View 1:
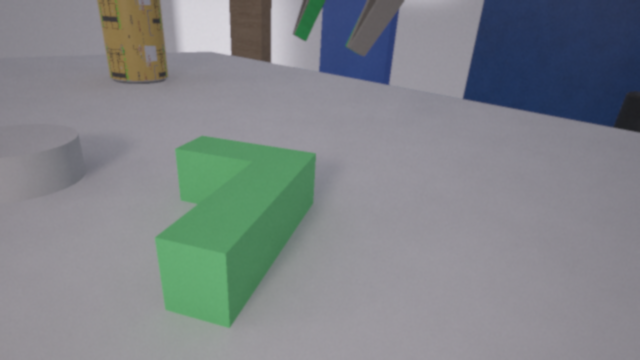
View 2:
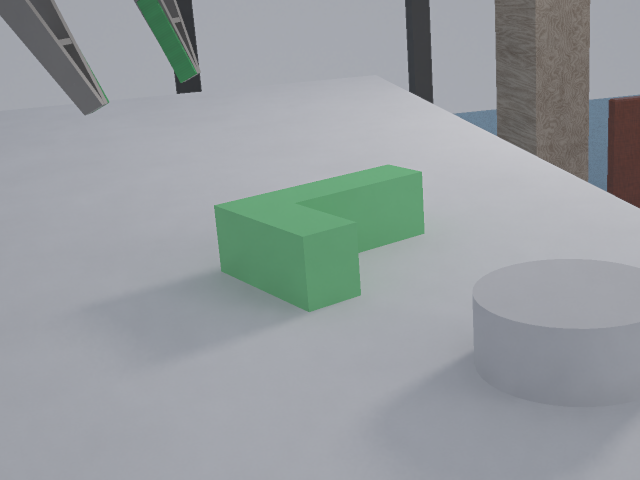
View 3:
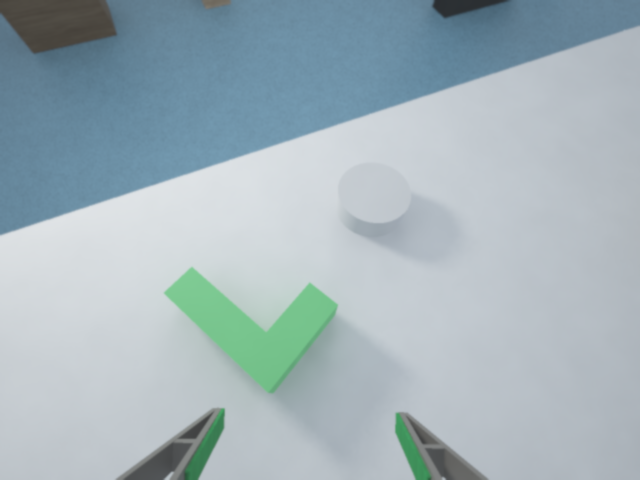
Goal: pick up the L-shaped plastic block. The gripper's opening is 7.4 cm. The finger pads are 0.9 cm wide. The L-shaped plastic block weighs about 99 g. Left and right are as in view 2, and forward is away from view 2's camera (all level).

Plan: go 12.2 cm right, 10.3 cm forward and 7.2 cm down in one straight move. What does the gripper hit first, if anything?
The L-shaped plastic block
